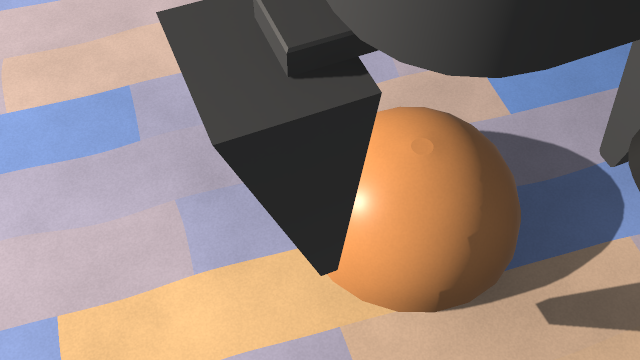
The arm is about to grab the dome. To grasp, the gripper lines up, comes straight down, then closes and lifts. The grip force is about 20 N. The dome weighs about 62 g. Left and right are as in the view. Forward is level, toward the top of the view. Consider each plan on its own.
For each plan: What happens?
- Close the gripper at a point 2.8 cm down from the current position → It slips out as the fingers close.
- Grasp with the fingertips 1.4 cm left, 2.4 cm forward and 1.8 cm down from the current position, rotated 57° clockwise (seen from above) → It slips out of the fingers as they lift.
